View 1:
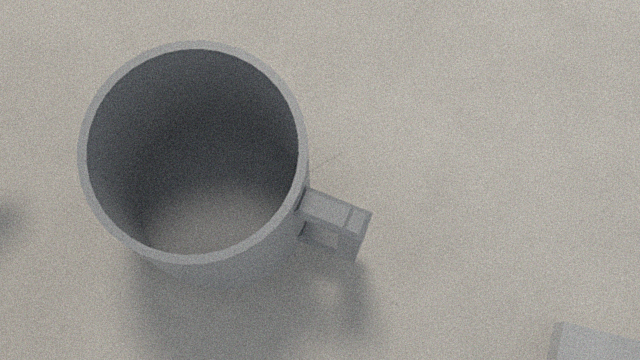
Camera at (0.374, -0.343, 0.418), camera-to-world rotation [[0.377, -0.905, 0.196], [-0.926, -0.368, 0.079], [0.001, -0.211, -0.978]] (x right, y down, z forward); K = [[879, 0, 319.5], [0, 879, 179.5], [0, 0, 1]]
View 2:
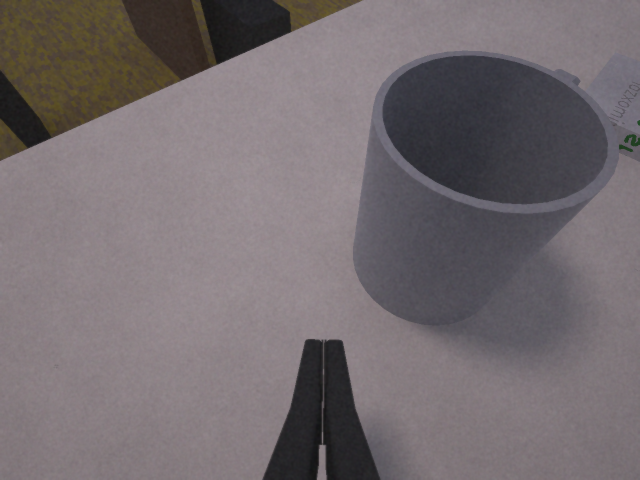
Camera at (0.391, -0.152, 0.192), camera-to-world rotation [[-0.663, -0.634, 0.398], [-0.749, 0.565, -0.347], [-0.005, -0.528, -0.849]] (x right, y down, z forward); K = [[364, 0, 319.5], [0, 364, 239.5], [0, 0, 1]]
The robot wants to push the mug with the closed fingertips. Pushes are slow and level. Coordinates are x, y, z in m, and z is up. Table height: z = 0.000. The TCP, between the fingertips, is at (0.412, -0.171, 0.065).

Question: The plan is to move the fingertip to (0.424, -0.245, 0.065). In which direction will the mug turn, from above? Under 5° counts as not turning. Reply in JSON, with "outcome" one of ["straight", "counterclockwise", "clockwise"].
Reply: {"outcome": "straight"}
